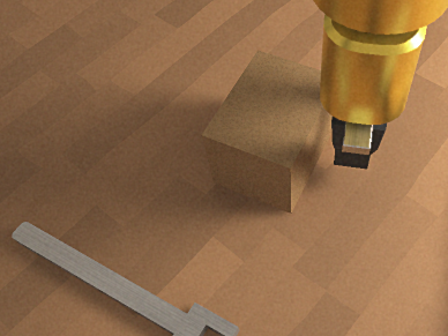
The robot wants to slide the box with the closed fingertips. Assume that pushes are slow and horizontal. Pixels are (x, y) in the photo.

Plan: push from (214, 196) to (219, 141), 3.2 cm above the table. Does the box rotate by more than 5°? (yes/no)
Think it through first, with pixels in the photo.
In the photo, it goes mostly up.
The center of mass is at (274, 131).
The push's line passes left of the center of mass.
Pushing up, left of the center of mass, turns it clockwise.
Answer: yes
